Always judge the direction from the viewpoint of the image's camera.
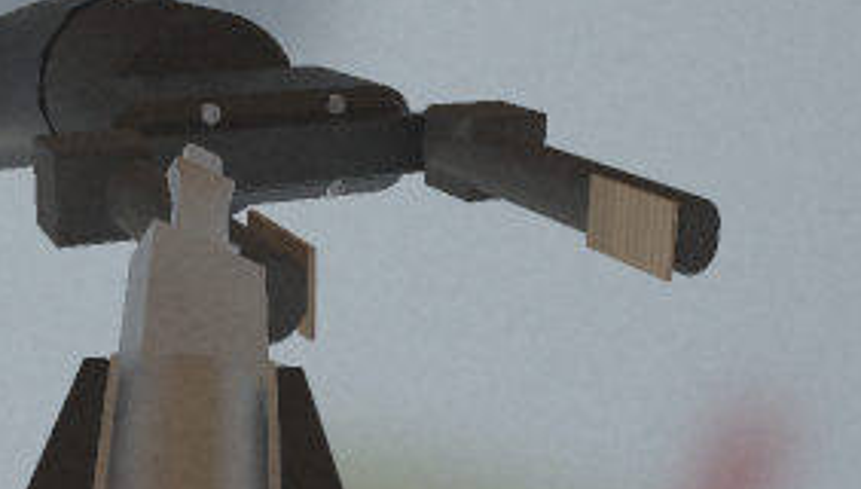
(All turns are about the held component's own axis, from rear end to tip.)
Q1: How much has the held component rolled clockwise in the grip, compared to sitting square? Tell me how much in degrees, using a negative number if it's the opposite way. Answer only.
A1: +25.6

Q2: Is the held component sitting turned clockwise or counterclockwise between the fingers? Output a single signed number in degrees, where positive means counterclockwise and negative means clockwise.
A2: -25.6
